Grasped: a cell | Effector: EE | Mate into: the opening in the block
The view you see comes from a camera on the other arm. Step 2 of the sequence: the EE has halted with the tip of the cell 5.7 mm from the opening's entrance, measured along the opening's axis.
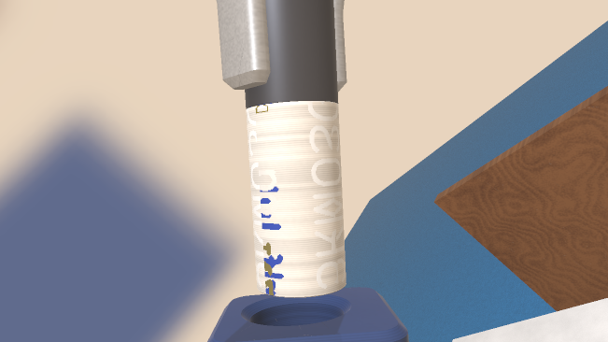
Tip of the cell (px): (301,285)
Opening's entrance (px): (296,307)
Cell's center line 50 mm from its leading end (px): (289,69)
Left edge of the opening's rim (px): (249,311)
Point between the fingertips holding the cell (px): (289,90)
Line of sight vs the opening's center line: 74.1°
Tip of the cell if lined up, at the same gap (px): (294,284)
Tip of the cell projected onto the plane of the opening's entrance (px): (303,309)
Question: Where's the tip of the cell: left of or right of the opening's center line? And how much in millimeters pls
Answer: Right, 1.7 mm
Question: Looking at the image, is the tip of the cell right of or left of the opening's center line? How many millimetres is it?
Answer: Right, 1.7 mm
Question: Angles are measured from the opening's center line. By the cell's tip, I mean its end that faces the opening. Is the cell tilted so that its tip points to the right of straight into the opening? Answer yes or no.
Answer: no
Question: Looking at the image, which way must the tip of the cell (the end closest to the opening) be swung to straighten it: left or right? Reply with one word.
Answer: right
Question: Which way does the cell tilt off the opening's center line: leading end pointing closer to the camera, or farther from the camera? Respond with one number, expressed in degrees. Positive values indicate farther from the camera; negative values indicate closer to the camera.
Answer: +1.9
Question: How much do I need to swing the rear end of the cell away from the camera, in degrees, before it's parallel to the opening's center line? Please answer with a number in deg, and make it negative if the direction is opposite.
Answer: +1.9
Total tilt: 2.6°
